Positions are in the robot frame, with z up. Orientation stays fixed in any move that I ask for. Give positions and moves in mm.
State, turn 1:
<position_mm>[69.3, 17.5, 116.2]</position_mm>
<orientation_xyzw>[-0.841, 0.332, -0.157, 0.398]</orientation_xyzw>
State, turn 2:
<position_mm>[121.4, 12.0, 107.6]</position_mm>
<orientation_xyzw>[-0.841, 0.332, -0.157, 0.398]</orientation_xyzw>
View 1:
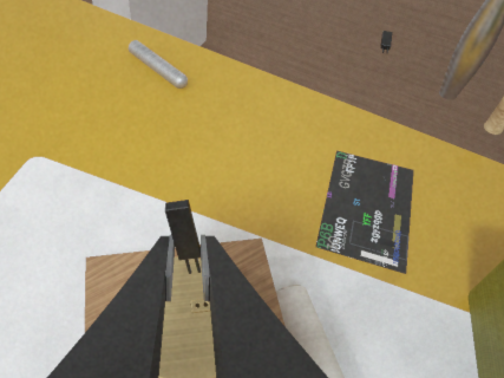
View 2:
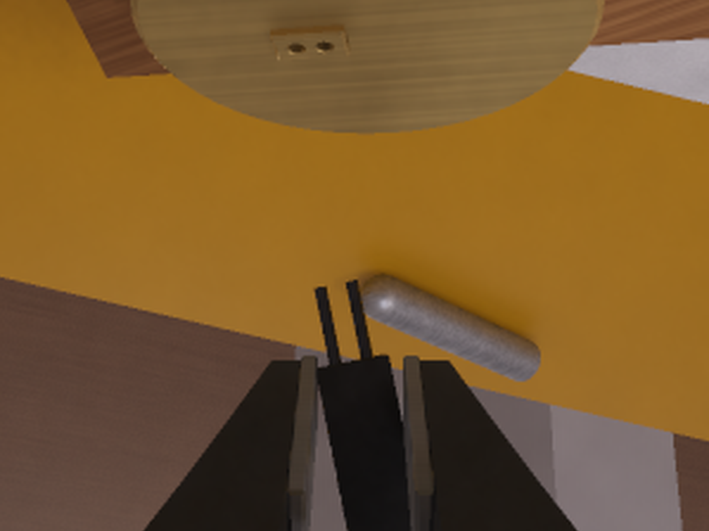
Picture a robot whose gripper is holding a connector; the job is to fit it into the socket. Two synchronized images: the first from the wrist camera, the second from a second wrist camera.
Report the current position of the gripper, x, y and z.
[121.4, 12.0, 107.6]

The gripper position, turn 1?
[69.3, 17.5, 116.2]

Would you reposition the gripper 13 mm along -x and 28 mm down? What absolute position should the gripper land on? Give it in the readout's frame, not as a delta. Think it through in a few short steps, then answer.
Now at [121.4, 12.0, 107.6]
Move by [-13.0, 0.0, -28.0]
x: 121.4 - 13.0 = 108.4
y: 12.0 + 0.0 = 12.0
z: 107.6 - 28.0 = 79.6
Answer: [108.4, 12.0, 79.6]
